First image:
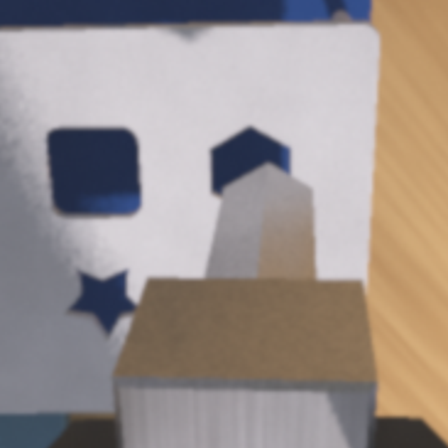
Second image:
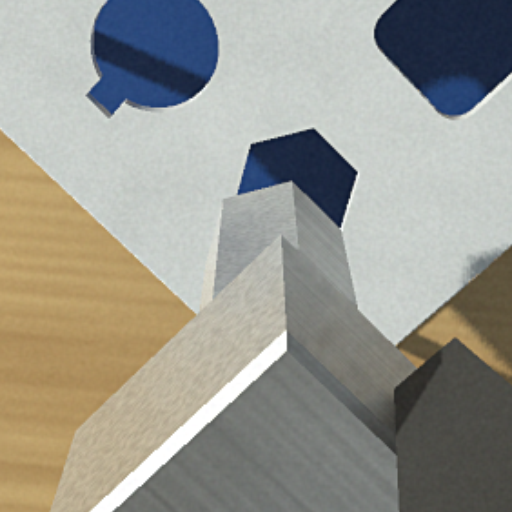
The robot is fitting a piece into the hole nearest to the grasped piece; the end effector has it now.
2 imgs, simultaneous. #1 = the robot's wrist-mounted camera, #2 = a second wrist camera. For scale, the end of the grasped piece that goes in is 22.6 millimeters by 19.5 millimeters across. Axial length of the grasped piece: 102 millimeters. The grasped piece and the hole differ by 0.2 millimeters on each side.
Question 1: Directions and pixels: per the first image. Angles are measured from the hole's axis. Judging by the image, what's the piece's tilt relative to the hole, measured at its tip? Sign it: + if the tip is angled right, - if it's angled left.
3°

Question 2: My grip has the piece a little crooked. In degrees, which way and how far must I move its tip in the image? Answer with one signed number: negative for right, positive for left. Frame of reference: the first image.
3°

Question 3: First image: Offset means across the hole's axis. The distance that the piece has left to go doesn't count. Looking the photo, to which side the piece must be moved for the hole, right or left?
Left

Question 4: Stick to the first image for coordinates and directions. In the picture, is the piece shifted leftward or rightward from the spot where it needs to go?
It's shifted rightward.

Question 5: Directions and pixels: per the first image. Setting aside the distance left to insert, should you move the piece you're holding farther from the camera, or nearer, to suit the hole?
Nearer

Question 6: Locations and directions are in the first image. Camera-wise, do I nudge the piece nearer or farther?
nearer
